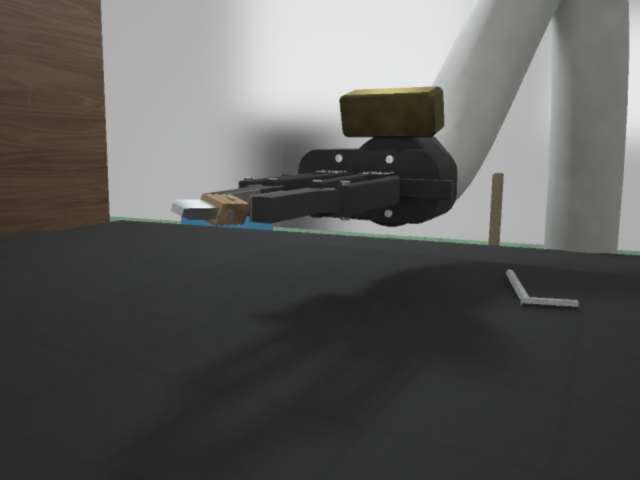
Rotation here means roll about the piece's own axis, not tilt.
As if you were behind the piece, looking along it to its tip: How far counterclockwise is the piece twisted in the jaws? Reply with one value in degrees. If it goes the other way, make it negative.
18
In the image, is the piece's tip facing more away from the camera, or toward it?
toward
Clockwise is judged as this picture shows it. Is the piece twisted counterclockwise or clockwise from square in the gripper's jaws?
clockwise
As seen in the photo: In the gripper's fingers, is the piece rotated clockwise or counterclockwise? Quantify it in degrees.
18° clockwise
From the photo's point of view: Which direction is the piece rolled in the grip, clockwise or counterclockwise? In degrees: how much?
18° clockwise
